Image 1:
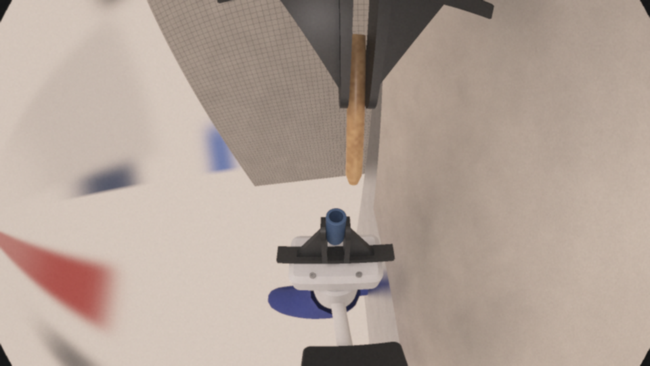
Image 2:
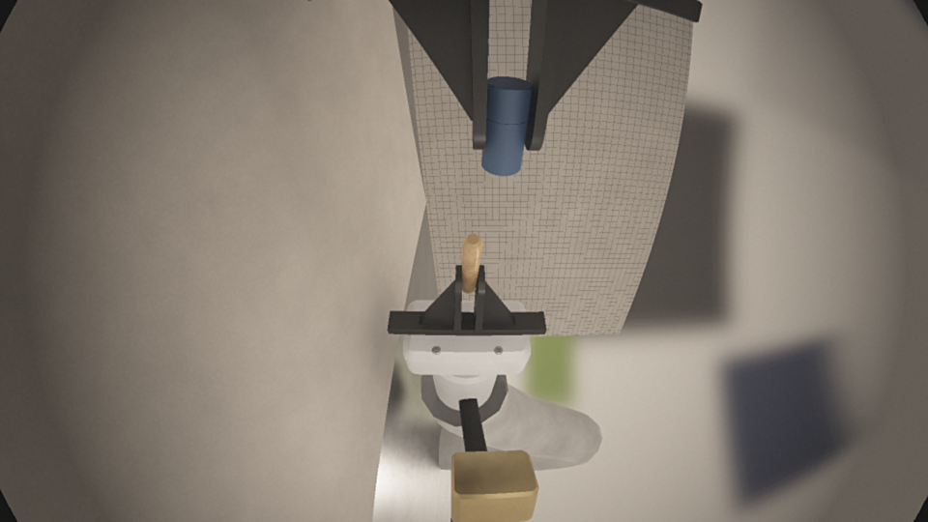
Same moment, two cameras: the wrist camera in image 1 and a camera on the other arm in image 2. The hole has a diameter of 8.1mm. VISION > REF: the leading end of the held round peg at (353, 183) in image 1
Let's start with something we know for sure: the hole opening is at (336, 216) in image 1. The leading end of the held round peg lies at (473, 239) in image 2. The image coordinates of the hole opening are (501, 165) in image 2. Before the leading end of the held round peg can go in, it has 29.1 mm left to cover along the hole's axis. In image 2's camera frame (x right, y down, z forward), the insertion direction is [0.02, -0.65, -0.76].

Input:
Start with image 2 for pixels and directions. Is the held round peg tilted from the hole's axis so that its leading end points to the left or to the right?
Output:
Right

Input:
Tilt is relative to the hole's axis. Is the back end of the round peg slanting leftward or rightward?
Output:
It slants leftward.

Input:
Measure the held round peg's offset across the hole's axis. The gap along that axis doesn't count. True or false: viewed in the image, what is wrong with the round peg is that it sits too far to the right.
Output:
False

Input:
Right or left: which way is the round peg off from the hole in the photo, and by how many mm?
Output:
Left, 6.8 mm

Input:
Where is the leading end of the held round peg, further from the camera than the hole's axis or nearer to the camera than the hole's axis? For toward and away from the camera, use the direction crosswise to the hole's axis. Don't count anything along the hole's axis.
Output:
Nearer

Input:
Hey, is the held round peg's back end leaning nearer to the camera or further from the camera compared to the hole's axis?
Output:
Further
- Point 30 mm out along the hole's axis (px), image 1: (337, 179)
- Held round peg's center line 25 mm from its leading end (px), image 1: (355, 128)
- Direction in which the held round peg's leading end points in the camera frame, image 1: [0.02, 0.89, 0.46]
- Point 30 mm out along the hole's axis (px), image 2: (492, 238)
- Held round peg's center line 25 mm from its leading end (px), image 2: (470, 263)
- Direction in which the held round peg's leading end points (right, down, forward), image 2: [0.02, -0.34, -0.94]
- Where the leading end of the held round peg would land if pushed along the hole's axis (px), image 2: (477, 167)
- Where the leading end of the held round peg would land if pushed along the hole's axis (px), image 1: (348, 218)
